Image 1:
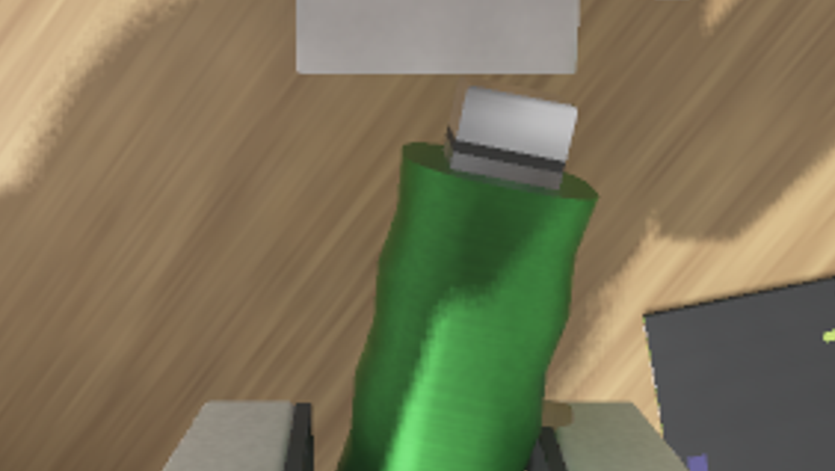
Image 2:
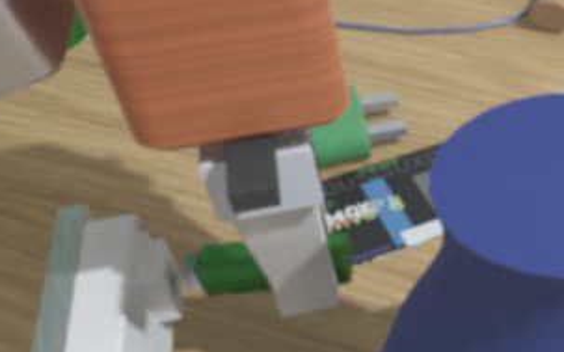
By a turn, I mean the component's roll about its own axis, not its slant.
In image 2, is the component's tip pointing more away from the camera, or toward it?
Away
